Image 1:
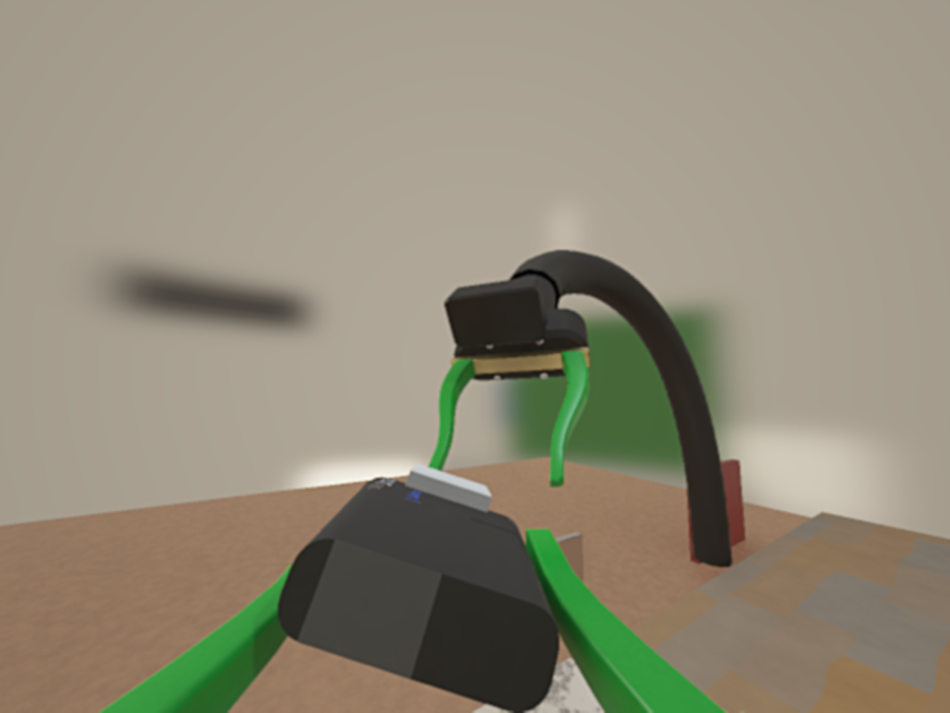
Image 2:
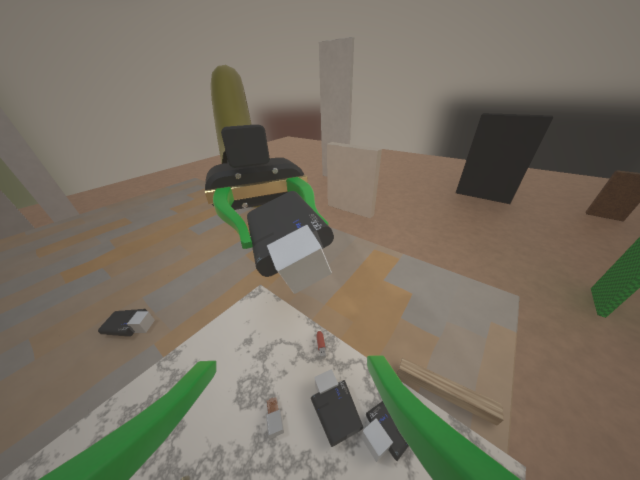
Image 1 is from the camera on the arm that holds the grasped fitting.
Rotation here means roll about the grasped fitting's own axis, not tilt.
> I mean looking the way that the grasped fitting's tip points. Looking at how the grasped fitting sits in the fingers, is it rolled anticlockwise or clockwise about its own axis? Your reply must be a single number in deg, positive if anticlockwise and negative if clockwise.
-19
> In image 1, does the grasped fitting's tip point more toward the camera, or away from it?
Away
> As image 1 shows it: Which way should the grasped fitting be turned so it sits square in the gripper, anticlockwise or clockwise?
Anticlockwise
